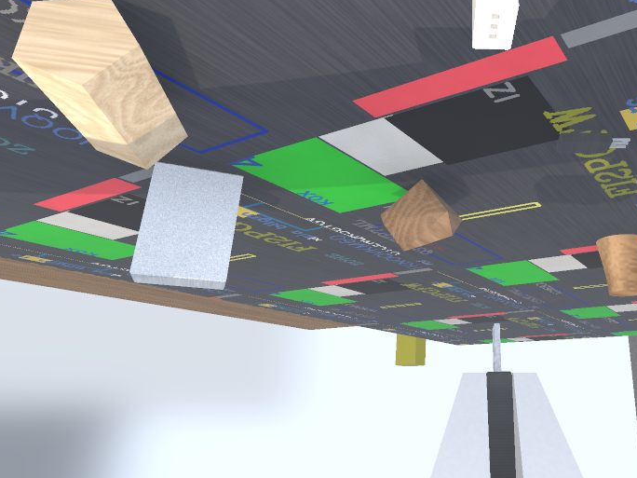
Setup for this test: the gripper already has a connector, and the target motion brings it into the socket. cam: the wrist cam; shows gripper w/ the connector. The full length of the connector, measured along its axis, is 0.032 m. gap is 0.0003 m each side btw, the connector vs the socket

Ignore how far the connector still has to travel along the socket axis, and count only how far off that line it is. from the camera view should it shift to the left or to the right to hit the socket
to the right
